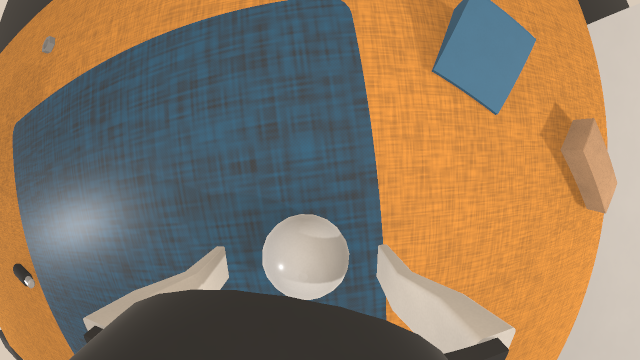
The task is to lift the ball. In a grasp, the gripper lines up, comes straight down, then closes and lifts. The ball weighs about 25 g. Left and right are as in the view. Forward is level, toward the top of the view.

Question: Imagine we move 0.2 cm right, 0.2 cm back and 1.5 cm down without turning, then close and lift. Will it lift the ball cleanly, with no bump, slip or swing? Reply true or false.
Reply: true

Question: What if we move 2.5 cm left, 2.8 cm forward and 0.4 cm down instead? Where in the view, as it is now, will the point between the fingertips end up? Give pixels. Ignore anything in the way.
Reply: (246, 204)

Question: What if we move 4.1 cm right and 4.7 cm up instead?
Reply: (421, 320)

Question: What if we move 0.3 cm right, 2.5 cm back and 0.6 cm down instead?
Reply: (308, 302)

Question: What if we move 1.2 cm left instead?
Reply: (276, 264)

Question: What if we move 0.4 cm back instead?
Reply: (300, 272)
